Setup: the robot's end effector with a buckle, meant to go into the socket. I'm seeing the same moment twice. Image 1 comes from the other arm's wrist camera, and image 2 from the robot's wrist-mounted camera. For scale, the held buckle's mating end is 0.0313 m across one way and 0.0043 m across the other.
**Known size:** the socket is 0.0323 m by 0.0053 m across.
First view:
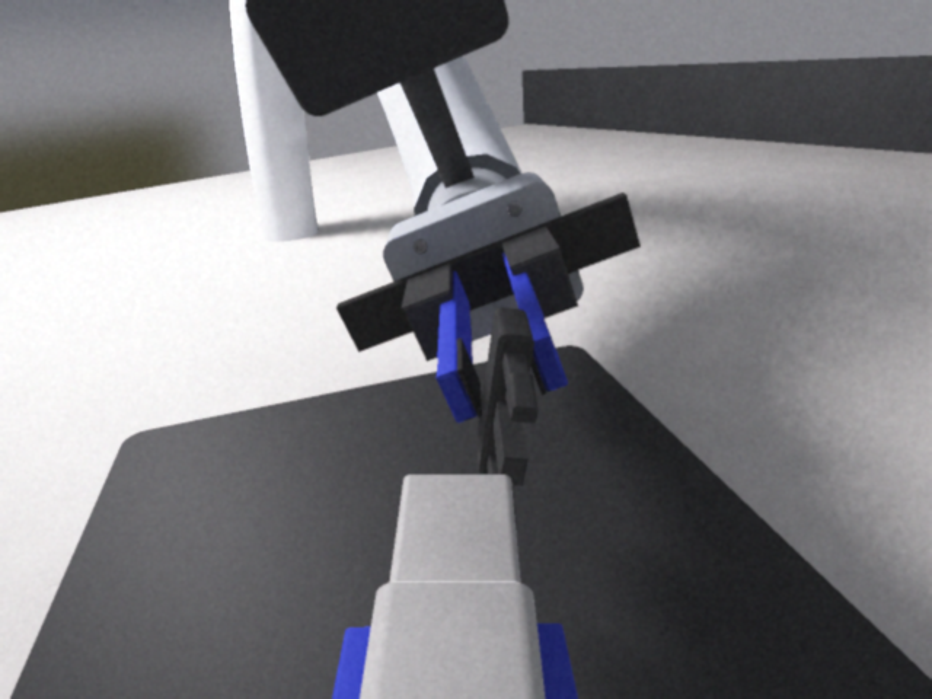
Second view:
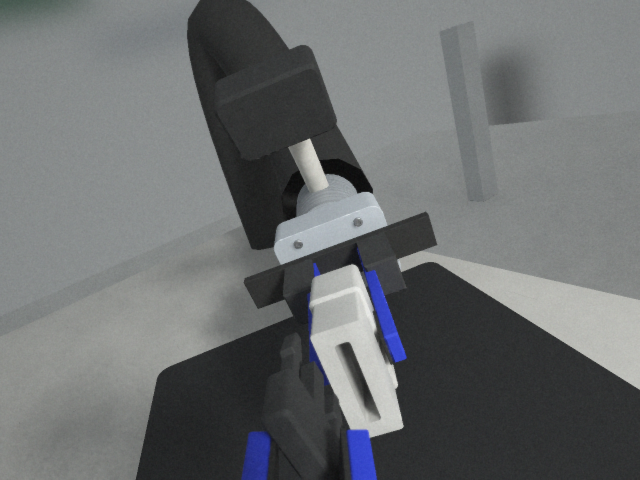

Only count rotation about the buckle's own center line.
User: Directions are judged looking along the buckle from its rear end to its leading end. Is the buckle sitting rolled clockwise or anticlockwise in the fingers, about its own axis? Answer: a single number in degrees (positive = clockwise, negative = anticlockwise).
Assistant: -27.5
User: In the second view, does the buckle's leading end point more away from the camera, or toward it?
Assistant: away
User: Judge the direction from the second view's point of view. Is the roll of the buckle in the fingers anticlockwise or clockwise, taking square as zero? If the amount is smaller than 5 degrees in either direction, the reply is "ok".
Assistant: anticlockwise
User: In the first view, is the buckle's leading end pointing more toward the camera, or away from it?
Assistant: toward
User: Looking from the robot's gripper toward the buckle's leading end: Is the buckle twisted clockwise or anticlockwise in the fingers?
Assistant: anticlockwise
